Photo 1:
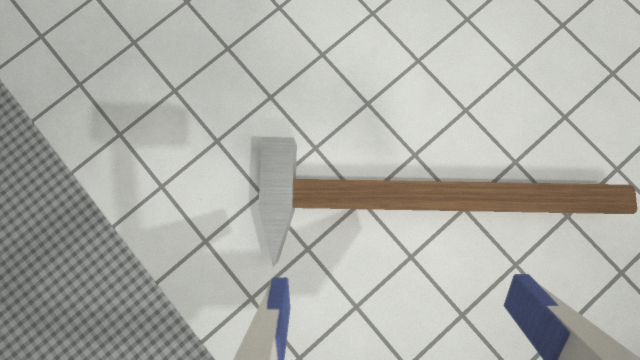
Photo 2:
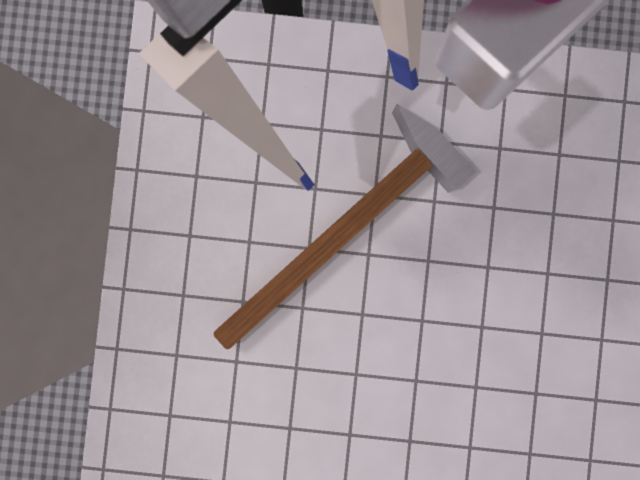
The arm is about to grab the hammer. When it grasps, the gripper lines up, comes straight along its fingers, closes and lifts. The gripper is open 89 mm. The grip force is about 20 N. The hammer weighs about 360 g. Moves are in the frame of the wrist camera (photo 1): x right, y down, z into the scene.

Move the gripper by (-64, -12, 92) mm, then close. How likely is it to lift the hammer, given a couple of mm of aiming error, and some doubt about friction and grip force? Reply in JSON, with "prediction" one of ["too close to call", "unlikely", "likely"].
{"prediction": "likely"}

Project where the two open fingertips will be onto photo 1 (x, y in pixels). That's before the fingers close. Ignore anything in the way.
(215, 226) and (336, 225)

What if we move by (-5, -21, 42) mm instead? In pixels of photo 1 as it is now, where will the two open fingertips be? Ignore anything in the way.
(287, 225) and (447, 223)

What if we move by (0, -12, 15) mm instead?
(293, 254) and (485, 252)

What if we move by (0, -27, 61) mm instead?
(300, 211) and (442, 209)

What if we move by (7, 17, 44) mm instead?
(310, 292) and (468, 290)
